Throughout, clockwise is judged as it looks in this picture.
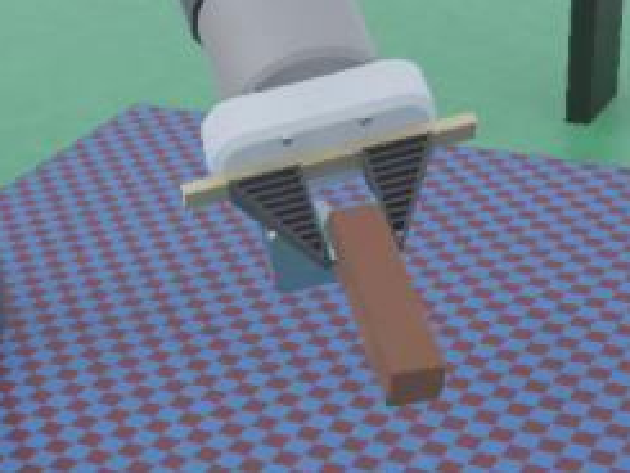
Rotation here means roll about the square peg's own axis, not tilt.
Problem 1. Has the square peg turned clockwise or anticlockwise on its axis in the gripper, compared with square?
clockwise
